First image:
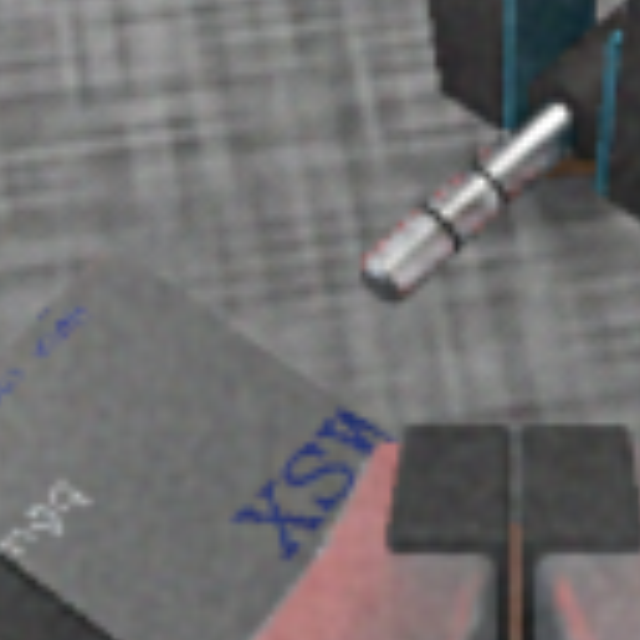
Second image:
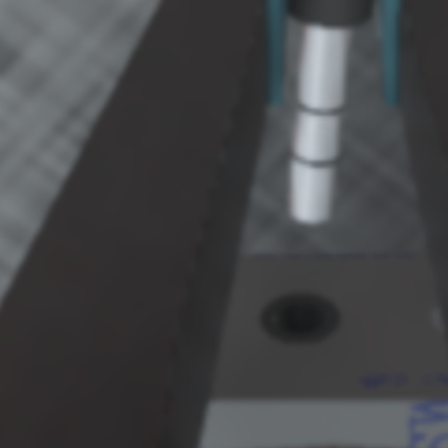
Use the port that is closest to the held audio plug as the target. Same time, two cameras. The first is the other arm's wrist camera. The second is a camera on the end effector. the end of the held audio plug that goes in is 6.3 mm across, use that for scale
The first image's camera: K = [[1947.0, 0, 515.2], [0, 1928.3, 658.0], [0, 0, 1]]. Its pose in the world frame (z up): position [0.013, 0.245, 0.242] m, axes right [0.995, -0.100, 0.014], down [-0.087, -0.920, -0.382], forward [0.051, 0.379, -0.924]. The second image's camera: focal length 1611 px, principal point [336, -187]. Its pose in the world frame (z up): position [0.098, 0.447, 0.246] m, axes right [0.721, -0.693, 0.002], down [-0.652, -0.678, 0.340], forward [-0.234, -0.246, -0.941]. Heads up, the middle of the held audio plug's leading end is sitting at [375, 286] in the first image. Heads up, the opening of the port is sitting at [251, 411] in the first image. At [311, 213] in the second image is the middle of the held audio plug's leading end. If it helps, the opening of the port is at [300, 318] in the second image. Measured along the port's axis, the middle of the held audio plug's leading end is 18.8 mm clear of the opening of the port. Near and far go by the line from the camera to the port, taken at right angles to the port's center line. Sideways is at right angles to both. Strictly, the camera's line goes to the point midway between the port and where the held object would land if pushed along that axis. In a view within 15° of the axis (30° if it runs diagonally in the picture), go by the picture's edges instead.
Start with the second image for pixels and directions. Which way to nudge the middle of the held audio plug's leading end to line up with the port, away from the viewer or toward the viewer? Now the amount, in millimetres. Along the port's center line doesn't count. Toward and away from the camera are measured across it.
away, 3.1 mm
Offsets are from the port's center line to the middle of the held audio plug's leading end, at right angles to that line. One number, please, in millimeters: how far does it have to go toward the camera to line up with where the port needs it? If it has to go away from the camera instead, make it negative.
-3.1 mm
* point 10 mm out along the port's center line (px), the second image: [299, 256]
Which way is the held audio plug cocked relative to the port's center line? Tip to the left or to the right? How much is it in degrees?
left, 5°
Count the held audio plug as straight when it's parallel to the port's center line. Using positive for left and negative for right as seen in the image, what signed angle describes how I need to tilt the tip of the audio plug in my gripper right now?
-5°
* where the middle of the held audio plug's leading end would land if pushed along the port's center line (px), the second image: [312, 332]
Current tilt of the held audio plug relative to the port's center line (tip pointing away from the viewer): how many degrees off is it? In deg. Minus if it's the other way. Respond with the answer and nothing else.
0
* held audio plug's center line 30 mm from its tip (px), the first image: [563, 120]
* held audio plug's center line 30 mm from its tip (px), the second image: [328, 8]
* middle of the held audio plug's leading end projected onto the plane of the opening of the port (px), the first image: [260, 405]
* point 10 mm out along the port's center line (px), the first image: [313, 348]
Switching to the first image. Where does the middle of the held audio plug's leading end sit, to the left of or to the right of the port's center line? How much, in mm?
right, 0.2 mm
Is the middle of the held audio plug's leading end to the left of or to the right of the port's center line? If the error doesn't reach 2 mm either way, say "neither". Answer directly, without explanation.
neither
